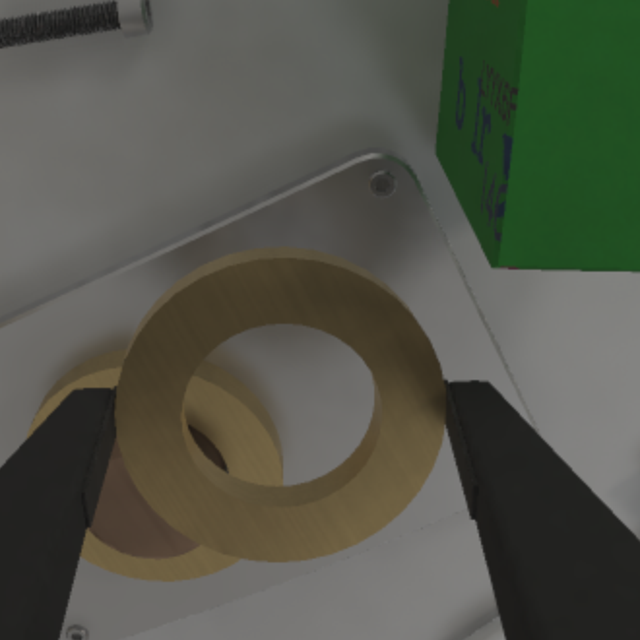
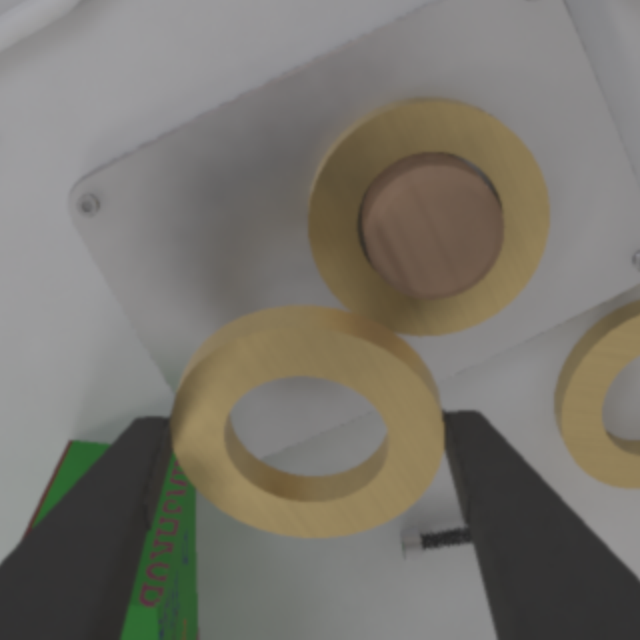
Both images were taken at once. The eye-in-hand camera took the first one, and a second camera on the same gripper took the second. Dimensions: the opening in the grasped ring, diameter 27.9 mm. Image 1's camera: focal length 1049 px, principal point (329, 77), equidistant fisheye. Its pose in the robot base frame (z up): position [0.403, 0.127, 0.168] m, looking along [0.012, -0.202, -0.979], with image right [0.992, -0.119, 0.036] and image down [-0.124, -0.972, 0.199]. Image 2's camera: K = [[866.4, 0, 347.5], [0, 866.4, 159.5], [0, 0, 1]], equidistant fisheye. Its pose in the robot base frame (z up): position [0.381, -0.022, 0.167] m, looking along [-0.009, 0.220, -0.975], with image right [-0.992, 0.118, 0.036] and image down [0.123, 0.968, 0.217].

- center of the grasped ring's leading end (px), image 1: (279, 400)
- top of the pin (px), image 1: (145, 507)
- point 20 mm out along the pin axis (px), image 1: (130, 580)
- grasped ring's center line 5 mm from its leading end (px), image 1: (281, 413)
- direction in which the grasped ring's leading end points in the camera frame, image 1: [-0.11, -0.06, 0.99]
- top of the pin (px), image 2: (437, 237)
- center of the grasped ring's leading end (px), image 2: (309, 417)
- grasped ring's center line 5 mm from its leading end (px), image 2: (306, 435)
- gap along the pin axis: 13 mm
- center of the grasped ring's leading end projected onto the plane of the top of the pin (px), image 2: (309, 383)
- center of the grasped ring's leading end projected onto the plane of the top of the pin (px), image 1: (279, 360)

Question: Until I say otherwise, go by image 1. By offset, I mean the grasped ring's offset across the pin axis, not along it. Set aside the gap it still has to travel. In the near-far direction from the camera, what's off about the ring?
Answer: It's too near the camera.

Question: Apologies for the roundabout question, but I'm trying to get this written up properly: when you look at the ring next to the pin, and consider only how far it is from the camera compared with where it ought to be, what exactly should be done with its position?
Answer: Move it farther from the camera

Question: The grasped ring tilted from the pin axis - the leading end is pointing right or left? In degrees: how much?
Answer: left, 3 degrees

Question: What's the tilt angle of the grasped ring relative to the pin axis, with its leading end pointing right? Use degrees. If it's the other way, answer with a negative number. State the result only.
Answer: -3

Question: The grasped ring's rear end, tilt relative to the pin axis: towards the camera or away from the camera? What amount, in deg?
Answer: towards, 9 degrees

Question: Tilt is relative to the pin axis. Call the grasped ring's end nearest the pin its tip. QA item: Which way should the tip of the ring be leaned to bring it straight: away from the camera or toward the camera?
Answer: The tip should be leaned 9° toward the camera.

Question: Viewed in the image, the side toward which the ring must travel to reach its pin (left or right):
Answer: Left

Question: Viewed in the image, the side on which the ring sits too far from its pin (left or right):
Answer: Right
